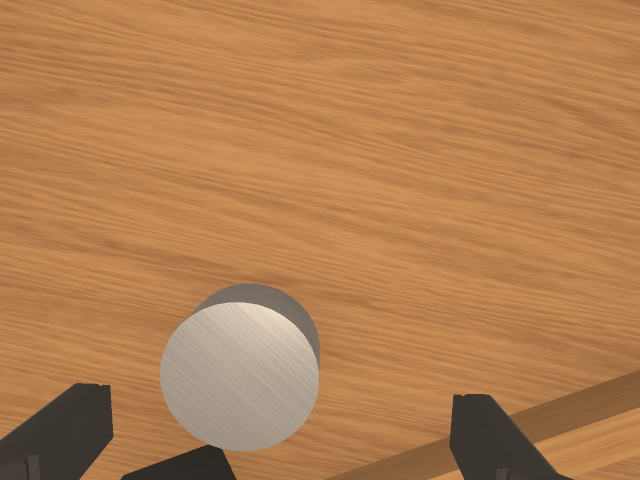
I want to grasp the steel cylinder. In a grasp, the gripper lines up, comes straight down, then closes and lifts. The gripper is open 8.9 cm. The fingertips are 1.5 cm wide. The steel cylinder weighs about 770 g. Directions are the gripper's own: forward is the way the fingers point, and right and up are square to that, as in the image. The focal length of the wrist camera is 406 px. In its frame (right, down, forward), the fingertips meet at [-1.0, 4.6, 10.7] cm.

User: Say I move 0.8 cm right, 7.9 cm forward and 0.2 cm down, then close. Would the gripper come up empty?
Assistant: Yes.

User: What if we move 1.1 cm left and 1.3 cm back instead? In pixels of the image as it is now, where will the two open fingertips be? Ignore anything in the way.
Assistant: [36, 442] and [421, 453]

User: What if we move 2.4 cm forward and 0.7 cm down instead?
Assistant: [152, 389] and [426, 396]

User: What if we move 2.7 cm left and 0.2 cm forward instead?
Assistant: [13, 404] and [345, 413]

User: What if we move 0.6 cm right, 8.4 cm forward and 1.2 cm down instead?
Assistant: [218, 333] and [407, 338]

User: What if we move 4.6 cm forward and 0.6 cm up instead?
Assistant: [174, 325] and [414, 331]

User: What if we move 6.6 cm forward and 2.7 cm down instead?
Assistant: [194, 379] and [399, 385]

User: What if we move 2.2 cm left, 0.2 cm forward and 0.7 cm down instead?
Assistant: [38, 428] and [365, 437]
